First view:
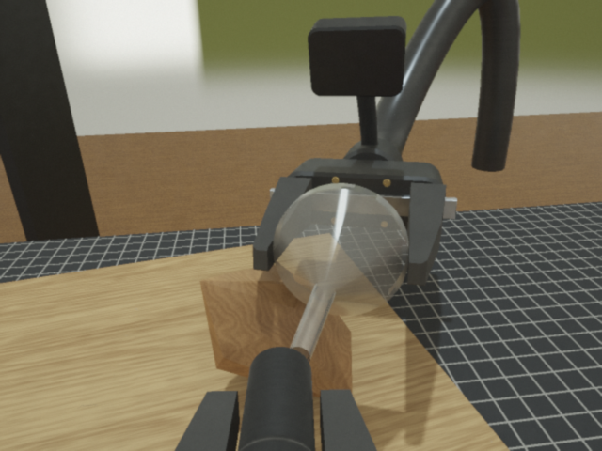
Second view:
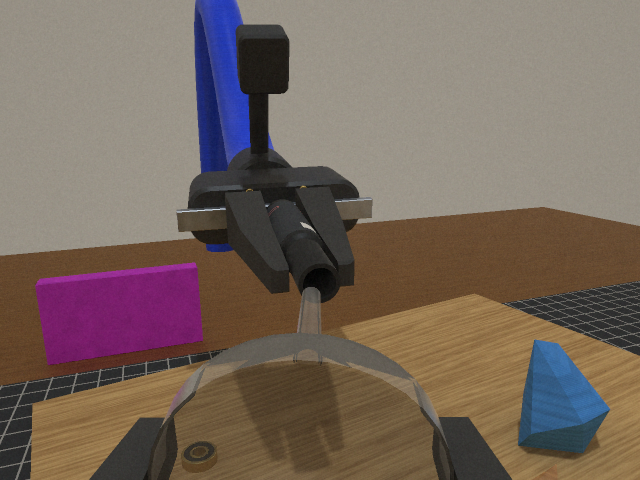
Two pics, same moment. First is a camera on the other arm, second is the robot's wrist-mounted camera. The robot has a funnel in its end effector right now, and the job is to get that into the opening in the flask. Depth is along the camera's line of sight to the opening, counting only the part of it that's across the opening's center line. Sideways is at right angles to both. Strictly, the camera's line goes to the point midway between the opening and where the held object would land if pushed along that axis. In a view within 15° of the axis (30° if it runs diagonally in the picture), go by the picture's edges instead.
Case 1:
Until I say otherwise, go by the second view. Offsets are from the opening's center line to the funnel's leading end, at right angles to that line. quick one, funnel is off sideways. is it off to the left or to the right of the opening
to the left

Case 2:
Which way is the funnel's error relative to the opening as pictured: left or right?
Left

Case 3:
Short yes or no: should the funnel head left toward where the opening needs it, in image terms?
No

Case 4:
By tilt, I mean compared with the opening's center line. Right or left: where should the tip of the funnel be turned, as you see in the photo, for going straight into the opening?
left
